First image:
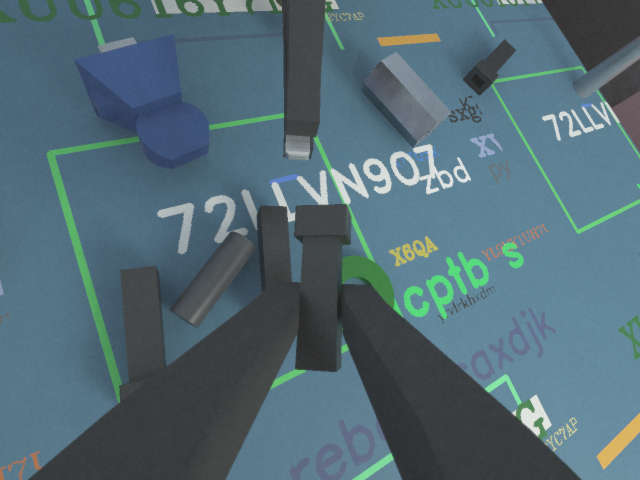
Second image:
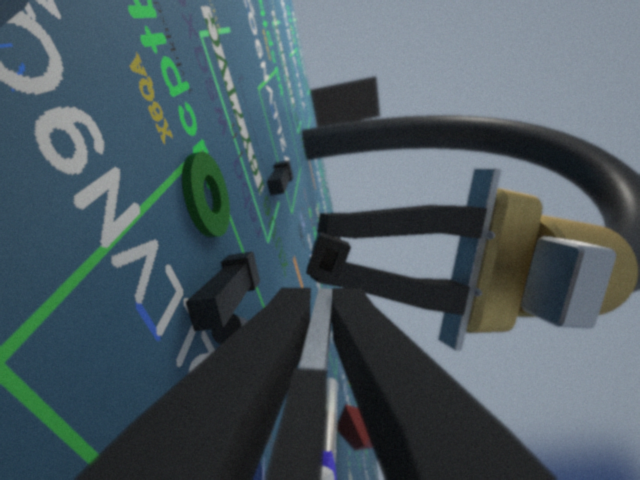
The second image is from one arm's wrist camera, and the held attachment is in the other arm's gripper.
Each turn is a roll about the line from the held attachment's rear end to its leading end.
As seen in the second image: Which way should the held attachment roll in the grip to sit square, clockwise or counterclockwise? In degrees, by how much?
10.7 degrees counterclockwise
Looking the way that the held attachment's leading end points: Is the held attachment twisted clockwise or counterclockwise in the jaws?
Counterclockwise
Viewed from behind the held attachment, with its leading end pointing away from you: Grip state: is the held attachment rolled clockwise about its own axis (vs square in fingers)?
No
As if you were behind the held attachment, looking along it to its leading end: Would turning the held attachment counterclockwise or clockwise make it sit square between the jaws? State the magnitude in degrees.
10.7 degrees clockwise
